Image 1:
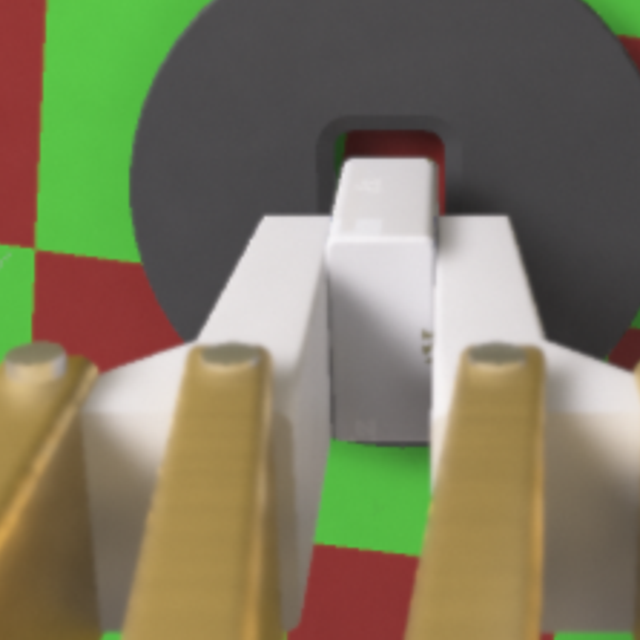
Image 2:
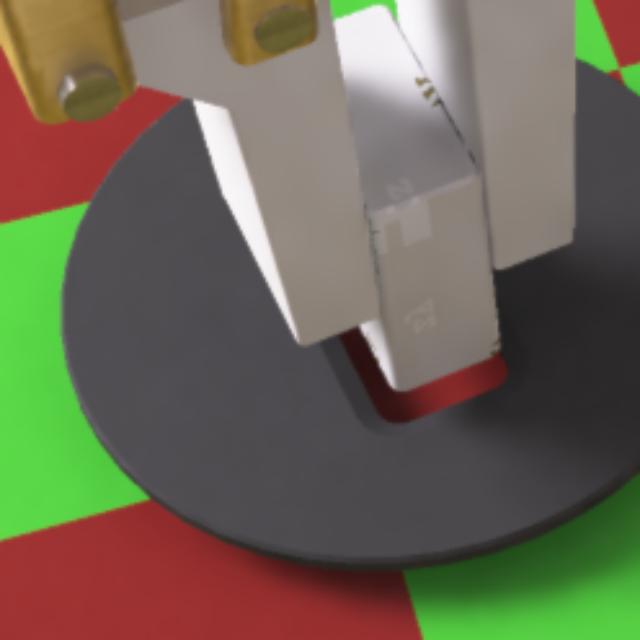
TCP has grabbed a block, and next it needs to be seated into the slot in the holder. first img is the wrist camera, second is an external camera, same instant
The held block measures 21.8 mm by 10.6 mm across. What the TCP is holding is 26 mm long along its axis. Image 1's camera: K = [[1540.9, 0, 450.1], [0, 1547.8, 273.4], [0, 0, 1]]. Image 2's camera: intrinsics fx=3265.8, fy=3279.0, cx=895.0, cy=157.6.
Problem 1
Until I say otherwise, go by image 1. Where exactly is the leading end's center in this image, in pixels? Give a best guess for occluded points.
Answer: (392, 250)
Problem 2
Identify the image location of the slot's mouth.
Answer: (390, 232)
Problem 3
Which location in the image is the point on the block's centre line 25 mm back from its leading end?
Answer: (382, 337)
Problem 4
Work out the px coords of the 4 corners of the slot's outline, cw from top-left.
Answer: (332, 132), (444, 132), (445, 328), (338, 328)
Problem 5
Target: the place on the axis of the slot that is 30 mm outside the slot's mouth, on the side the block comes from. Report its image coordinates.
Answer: (379, 333)
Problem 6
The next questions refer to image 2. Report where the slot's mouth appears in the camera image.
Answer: (400, 304)
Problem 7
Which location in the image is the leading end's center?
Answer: (404, 288)
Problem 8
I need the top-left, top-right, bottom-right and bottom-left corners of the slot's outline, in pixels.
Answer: (289, 236), (414, 189), (515, 374), (385, 426)
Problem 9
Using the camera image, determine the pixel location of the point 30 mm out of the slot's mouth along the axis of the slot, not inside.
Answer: (369, 97)
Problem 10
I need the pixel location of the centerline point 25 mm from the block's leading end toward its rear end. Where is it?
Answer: (378, 116)
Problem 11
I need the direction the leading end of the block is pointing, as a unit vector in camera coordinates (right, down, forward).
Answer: [-0.03, 0.62, 0.78]
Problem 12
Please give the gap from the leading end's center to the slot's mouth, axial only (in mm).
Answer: 3 mm
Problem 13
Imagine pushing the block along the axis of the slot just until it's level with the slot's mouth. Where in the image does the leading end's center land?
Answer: (407, 310)
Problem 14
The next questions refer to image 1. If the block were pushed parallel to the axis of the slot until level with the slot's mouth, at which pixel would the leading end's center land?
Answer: (393, 240)
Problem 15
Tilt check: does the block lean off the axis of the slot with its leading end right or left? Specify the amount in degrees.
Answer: 0°
